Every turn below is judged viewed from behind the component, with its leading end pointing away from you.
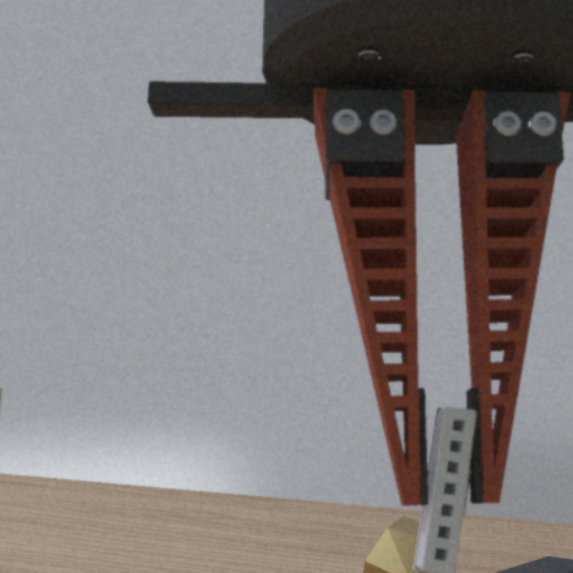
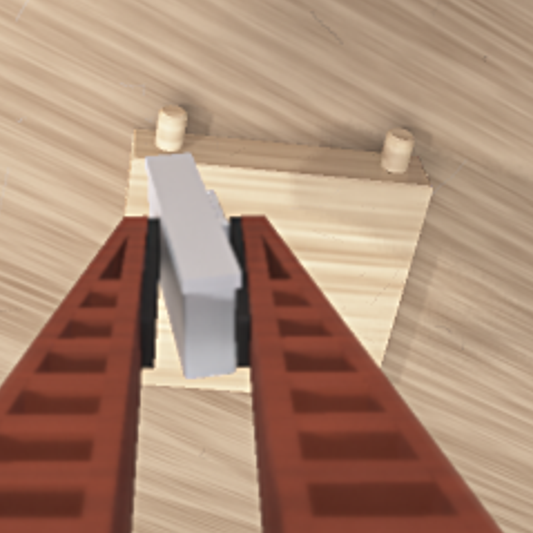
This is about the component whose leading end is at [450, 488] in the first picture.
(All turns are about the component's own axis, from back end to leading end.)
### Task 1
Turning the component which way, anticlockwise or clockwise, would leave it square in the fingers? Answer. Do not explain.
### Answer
clockwise
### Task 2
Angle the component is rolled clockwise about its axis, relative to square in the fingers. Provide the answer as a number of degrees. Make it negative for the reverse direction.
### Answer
-10
